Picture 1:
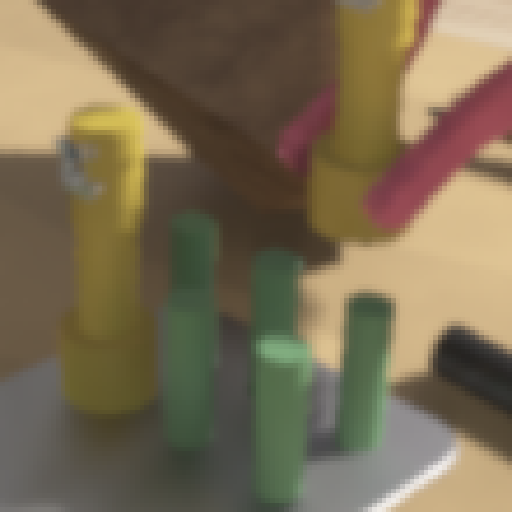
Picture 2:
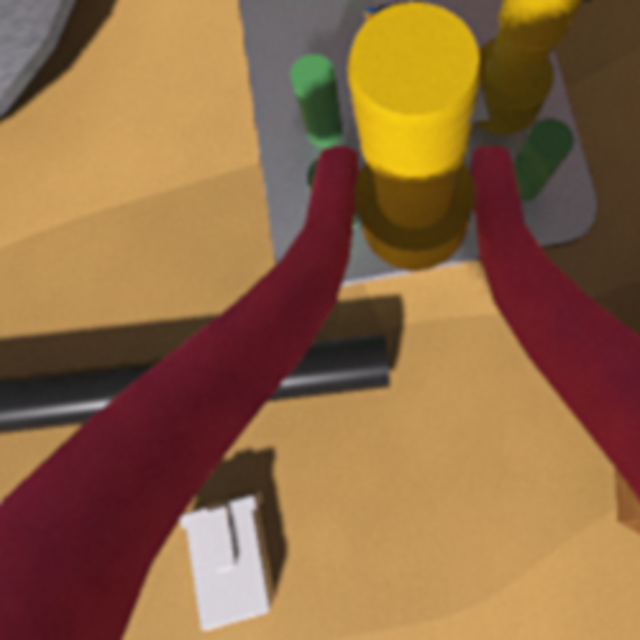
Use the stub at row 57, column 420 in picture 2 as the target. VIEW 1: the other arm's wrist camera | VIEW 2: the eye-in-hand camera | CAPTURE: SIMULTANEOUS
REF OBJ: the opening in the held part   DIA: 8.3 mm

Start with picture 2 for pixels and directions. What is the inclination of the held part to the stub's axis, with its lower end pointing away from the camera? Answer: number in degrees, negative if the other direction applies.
-1

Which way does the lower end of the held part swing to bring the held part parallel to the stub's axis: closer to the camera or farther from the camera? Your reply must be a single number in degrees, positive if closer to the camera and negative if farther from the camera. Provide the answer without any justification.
-1

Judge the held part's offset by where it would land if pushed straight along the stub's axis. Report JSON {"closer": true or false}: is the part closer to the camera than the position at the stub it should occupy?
{"closer": true}

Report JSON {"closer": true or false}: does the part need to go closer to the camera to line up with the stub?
{"closer": false}

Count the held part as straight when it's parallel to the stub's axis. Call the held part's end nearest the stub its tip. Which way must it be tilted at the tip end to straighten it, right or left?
left

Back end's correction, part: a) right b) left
a
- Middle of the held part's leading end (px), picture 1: (359, 220)
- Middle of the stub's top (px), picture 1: (191, 300)
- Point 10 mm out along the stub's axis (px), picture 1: (192, 240)
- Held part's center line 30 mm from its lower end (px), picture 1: (374, 43)
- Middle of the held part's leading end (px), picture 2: (414, 219)
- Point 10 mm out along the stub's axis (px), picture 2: (423, 27)
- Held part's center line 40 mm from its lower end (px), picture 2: (414, 100)
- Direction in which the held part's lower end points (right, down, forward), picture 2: [0.01, 0.32, 0.95]
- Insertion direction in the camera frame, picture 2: [-0.03, 0.29, 0.96]
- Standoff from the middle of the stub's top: 6 mm
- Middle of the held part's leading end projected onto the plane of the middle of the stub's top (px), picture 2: (413, 228)
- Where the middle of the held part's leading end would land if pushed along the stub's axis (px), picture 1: (357, 254)

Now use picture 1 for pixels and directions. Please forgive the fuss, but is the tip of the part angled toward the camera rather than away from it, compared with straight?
No
